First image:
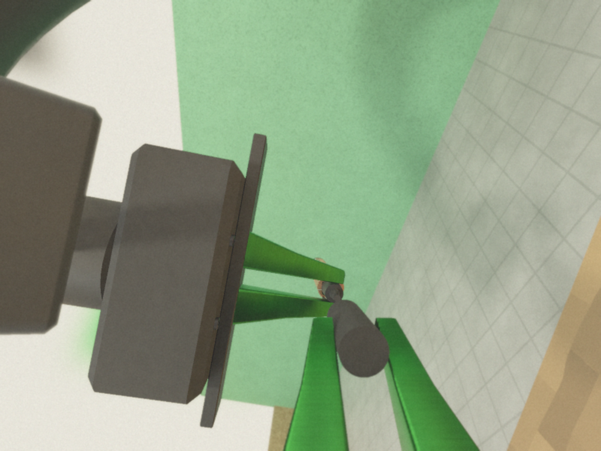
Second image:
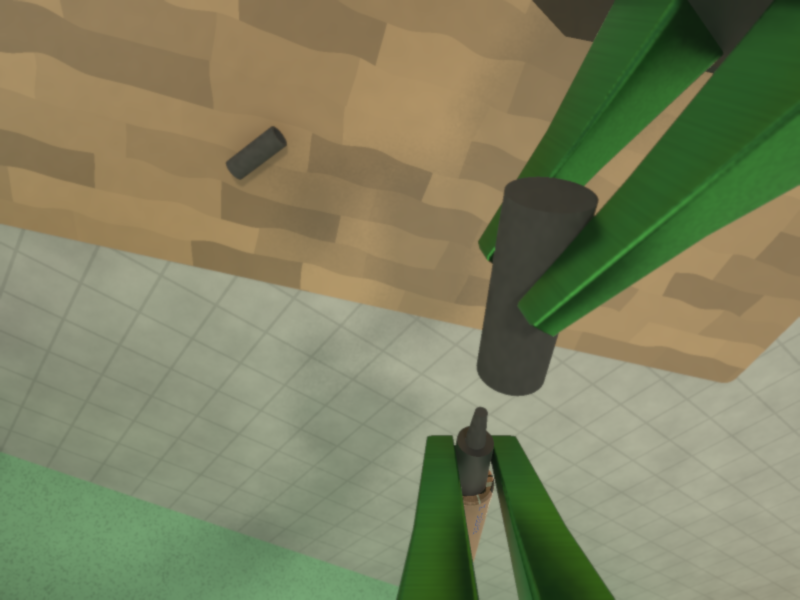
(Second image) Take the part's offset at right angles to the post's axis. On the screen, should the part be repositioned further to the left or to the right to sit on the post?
It should be repositioned further to the left.
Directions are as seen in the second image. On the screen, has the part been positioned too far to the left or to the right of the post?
It has been positioned too far to the right.
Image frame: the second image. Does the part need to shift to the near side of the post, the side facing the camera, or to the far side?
near
